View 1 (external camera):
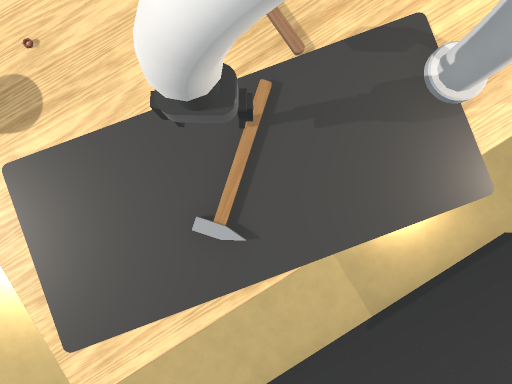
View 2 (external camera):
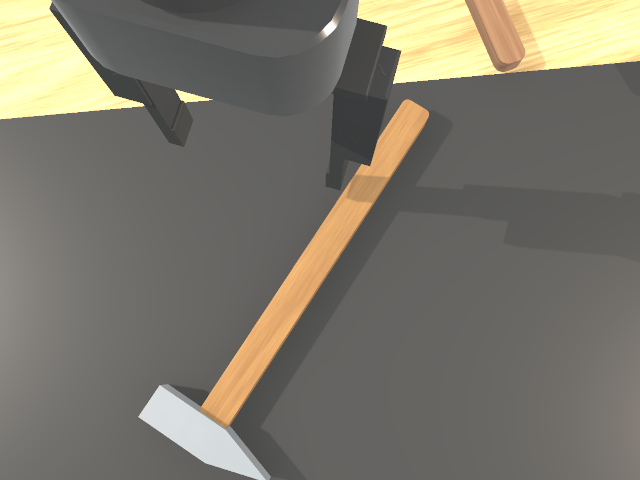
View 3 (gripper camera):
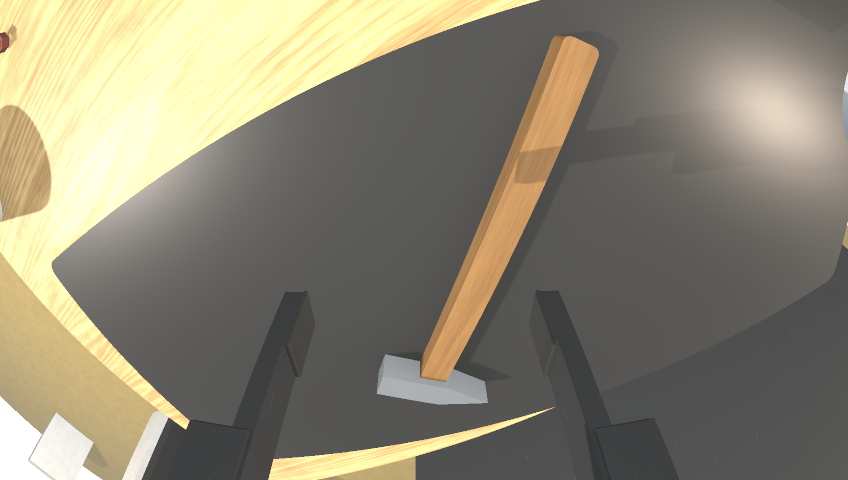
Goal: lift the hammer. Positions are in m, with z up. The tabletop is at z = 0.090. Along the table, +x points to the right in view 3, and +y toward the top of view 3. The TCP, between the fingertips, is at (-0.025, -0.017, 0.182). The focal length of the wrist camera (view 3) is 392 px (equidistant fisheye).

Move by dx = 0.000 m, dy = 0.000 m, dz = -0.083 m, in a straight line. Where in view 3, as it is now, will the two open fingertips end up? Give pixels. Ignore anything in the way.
(350, 198) and (493, 197)

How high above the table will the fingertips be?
0.010 m

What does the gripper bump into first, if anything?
The hammer
